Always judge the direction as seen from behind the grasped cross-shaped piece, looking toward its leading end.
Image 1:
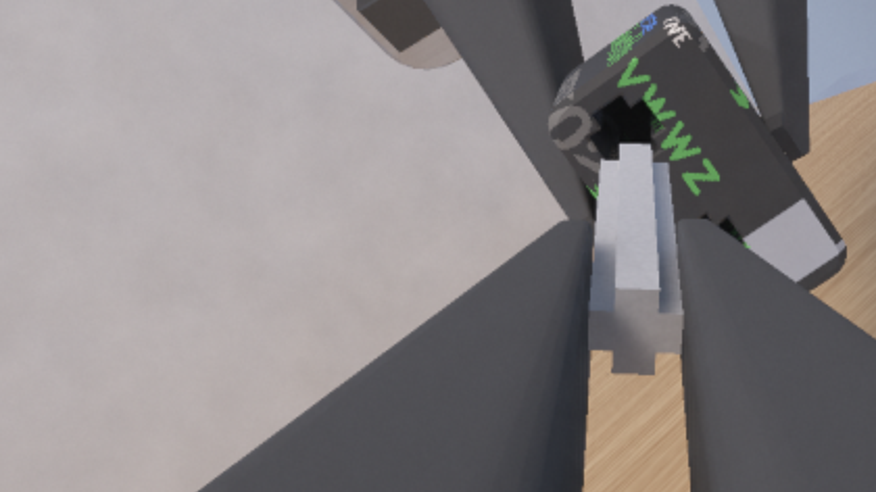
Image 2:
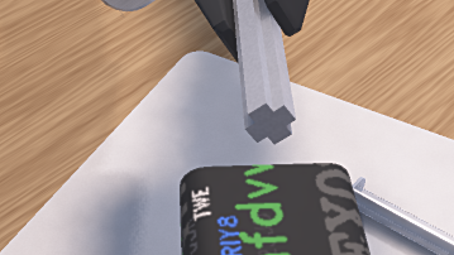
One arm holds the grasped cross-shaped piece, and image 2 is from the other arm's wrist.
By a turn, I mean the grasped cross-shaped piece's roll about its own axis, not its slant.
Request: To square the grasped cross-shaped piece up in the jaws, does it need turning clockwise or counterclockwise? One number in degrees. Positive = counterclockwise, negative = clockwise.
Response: +3

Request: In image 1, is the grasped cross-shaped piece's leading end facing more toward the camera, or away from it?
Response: away
